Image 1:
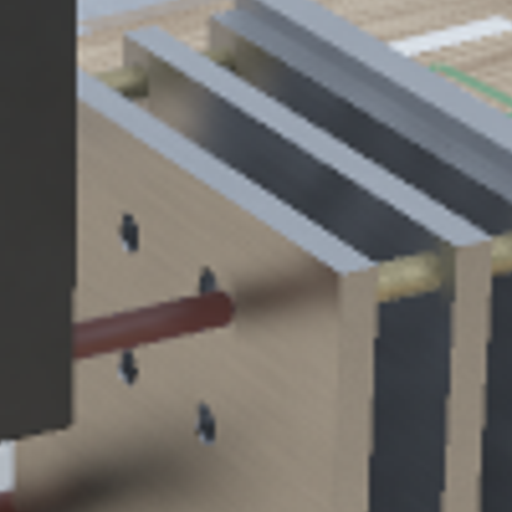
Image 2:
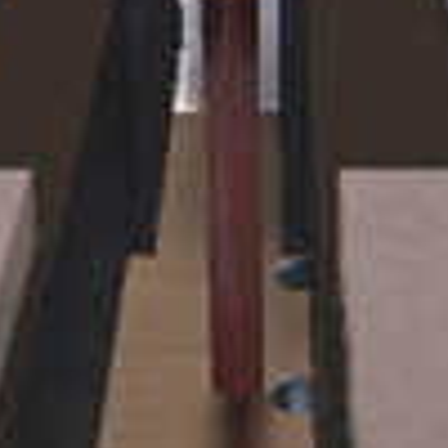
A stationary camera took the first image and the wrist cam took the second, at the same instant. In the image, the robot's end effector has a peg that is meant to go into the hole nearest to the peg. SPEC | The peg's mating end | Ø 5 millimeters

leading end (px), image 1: (228, 306)
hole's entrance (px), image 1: (208, 288)
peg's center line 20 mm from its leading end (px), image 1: (97, 336)
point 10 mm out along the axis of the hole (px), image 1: (143, 303)
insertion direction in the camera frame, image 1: [0.89, -0.24, 0.40]
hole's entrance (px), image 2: (298, 394)
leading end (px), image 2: (237, 388)
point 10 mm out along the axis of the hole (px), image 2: (298, 296)
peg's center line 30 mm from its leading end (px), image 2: (231, 85)
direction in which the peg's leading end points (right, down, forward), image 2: [0.02, 0.96, 0.29]
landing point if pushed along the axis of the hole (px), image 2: (237, 390)
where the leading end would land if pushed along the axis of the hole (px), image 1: (229, 306)

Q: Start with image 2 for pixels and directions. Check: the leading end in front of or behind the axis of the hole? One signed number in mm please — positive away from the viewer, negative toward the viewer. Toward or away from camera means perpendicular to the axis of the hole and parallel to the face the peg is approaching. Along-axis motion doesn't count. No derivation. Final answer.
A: 0.6

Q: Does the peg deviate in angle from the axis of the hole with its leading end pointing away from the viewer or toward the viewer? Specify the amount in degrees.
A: 0 degrees

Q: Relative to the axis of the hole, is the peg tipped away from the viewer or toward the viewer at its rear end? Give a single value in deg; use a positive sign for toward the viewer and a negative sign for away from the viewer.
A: 0
